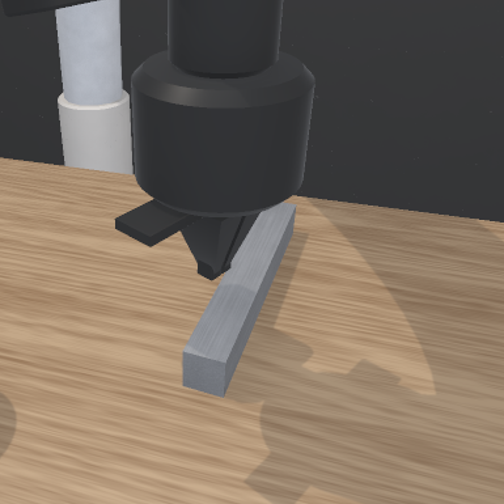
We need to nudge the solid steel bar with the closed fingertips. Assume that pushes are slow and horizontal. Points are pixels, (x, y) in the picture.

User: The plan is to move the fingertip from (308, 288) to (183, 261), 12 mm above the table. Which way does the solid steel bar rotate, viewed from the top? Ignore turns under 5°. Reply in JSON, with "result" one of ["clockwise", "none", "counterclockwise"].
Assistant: {"result": "counterclockwise"}
